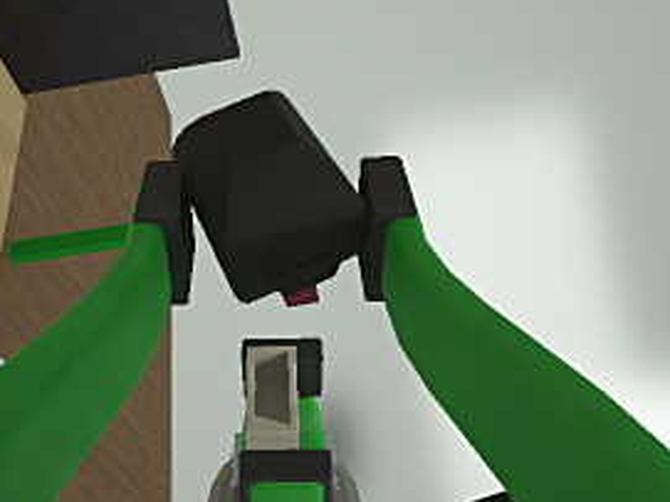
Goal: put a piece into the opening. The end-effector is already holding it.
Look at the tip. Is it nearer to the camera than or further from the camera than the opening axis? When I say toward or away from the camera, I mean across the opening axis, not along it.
further

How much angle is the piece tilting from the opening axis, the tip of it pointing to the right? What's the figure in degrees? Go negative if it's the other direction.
+9

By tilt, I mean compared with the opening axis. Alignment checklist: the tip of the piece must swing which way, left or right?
left

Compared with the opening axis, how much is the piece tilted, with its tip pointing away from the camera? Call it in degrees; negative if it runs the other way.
+7

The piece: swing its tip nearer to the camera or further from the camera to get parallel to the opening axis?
nearer

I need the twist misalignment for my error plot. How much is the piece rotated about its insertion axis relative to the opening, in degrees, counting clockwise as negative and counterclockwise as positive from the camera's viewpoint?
21°

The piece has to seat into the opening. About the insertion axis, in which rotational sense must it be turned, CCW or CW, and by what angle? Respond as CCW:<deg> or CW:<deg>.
CW:21

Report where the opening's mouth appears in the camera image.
(271, 386)

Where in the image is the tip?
(288, 278)

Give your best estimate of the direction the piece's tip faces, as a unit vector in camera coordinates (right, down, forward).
[0.17, 0.69, 0.70]

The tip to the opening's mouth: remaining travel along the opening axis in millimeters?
31 mm

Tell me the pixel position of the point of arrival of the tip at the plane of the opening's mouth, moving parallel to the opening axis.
(289, 381)
